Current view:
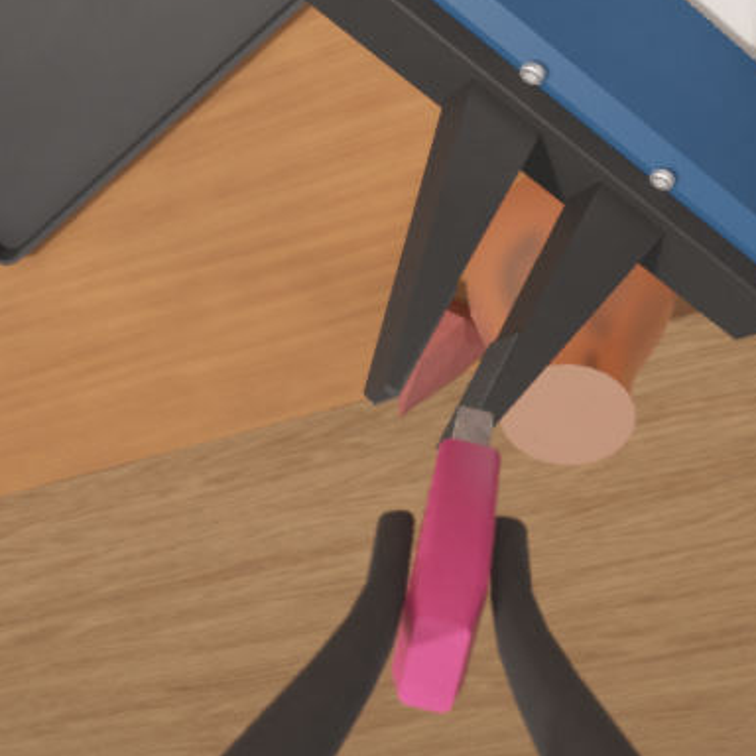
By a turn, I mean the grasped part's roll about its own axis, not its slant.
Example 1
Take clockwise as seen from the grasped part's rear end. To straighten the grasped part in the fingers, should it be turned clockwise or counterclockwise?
counterclockwise
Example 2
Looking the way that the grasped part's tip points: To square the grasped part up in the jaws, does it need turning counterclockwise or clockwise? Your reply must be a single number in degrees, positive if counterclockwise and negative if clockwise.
+10
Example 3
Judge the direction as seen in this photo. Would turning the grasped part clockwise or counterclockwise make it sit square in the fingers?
counterclockwise
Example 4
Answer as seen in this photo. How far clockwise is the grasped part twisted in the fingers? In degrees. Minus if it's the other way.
+10
